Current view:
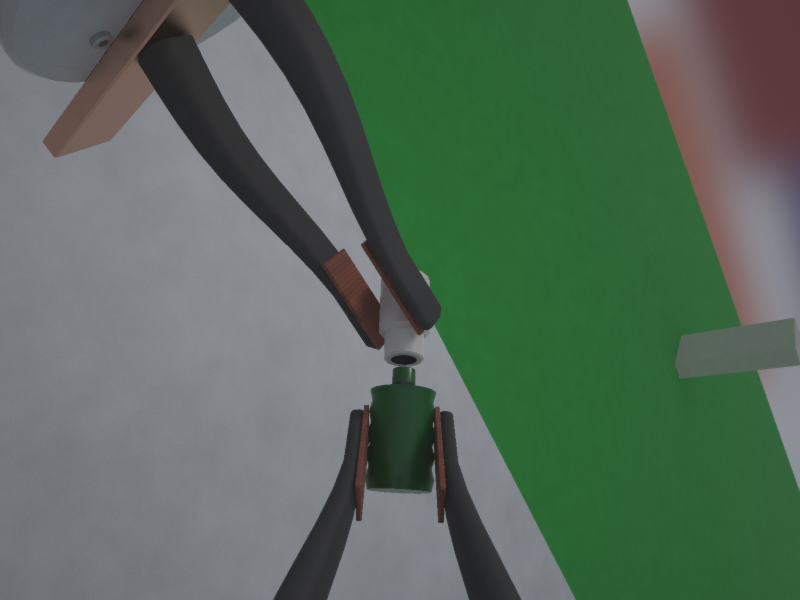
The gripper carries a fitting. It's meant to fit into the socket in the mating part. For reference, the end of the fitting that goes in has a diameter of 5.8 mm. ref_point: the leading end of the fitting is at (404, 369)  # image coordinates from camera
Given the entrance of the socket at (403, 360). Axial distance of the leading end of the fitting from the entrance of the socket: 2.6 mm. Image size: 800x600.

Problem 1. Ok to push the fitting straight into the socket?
Not yet. Swing the fitting's back end 6 degrees toward the viewer, pivoting on its tip. Then guide it straight in.
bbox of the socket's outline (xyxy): [390, 355, 416, 364]
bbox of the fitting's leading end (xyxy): [392, 366, 415, 372]
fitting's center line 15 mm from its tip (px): (401, 430)
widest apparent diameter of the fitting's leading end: 23 px
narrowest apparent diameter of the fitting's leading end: 6 px
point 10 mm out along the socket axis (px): (403, 398)
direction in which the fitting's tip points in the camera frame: [0.05, -0.93, 0.37]
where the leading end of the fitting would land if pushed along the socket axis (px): (404, 359)
